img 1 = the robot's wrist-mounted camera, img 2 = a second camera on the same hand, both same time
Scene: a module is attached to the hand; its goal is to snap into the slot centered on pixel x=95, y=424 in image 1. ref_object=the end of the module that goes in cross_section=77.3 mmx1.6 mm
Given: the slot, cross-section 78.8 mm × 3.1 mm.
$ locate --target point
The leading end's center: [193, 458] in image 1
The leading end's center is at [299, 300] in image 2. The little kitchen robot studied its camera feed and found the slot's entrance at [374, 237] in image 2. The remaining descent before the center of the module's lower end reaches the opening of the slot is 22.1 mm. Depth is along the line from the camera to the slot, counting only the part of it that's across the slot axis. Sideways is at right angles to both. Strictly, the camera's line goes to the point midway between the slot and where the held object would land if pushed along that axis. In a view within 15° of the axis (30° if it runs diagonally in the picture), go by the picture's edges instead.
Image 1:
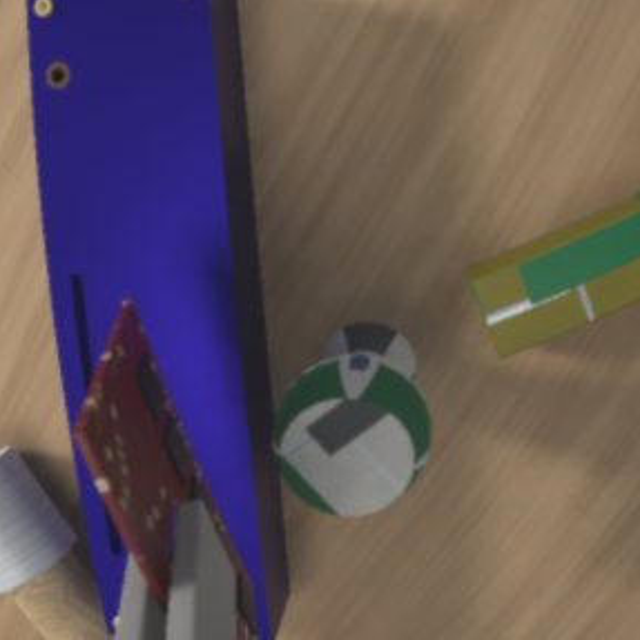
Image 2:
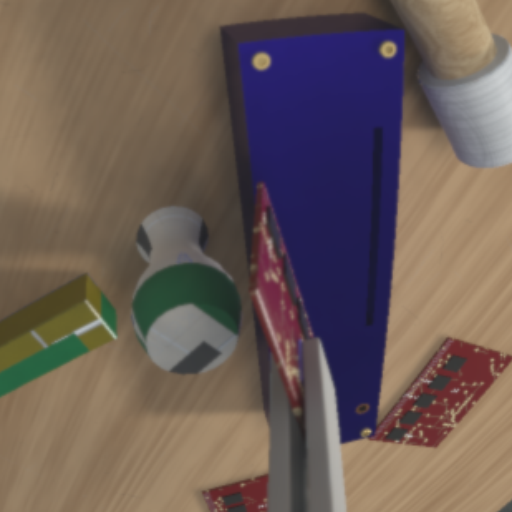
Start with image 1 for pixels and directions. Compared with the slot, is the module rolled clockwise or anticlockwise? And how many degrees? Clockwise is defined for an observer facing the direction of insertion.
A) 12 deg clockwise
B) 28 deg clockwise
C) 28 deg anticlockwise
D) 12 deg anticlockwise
D
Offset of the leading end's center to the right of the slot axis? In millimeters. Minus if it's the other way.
21.9
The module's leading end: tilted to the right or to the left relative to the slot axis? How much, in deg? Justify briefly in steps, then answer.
Leading end at [193, 458]
10 mm back along its center line: [191, 482]
If it were straight, that would be at [178, 478]
The difference has a component of 12.3 px to the right
At about 4.95 px/mm, that's 12.3 / 4.95 = 2.5 mm
Its back end leans asin(2.5 / 10) = 14° that way, so its leading end points to the left
So: Left, 14 deg
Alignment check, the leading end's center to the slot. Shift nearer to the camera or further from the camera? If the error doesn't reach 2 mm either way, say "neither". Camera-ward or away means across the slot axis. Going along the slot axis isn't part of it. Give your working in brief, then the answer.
Image 1: leading end at [193, 458], slot at [95, 424]
Image 2: leading end at [299, 300], slot at [374, 237]
Let g be the gap along the axis, d the offset away from image 1's camera, and s the offset to the right in image 1
s ≈ 21.9 mm
In image 1 it looks -10.0 mm out along the axis: 0.55 g + 0.83 d - 0.08 s = -10.0
In image 2 it looks 2.0 mm out along the axis: 0.63 g - 0.18 d - 0.75 s = 2.0
Solving: g = 22.2 mm, d = -24.7 mm
So: Further
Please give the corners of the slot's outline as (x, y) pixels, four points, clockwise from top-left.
[70, 275], [81, 275], [122, 554], [111, 553]
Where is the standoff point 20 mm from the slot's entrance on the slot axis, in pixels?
[61, 455]
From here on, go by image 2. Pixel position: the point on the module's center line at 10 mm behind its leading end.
[300, 319]
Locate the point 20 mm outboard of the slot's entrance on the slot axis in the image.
[398, 270]
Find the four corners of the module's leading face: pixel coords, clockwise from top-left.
[259, 188], [265, 186], [329, 390], [325, 391]
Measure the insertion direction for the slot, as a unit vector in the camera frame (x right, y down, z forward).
[-0.20, -0.66, 0.72]
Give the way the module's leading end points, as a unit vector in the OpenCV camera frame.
[0.05, -0.61, 0.79]
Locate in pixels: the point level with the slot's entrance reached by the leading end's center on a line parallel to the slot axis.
[280, 260]
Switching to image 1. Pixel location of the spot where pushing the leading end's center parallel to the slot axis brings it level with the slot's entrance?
[219, 420]
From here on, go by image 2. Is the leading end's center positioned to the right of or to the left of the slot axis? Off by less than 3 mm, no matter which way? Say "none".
Left
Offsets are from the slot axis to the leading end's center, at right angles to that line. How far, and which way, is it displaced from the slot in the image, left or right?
30.6 mm left
